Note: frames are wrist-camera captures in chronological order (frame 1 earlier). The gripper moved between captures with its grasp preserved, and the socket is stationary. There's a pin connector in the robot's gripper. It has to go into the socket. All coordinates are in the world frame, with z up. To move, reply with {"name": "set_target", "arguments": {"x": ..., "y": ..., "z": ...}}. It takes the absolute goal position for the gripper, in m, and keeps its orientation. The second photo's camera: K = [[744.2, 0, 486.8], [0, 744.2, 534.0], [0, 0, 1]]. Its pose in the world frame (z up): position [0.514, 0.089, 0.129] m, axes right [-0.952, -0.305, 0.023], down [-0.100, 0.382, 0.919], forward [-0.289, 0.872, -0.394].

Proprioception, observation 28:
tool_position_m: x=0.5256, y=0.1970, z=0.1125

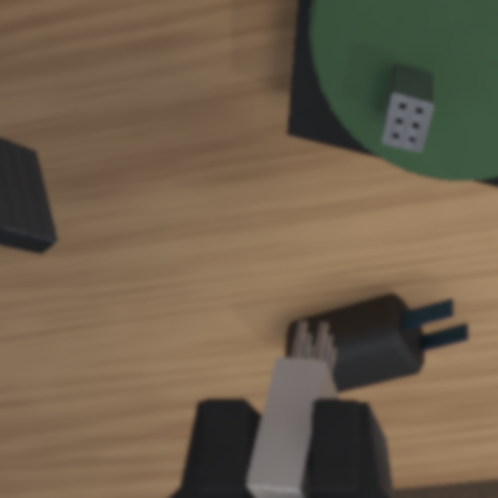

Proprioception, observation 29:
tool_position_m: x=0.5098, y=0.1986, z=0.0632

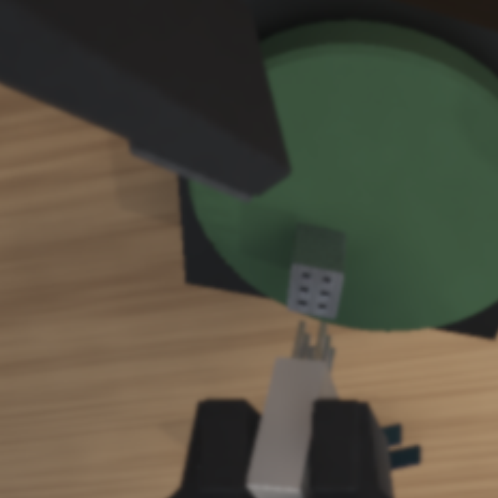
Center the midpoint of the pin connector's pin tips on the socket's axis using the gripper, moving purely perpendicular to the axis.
{"name": "set_target", "arguments": {"x": 0.5110, "y": 0.1985, "z": 0.0632}}

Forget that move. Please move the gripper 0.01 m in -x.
{"name": "set_target", "arguments": {"x": 0.4998, "y": 0.1986, "z": 0.0632}}

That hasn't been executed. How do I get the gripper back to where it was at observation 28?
{"name": "set_target", "arguments": {"x": 0.5256, "y": 0.1970, "z": 0.1125}}
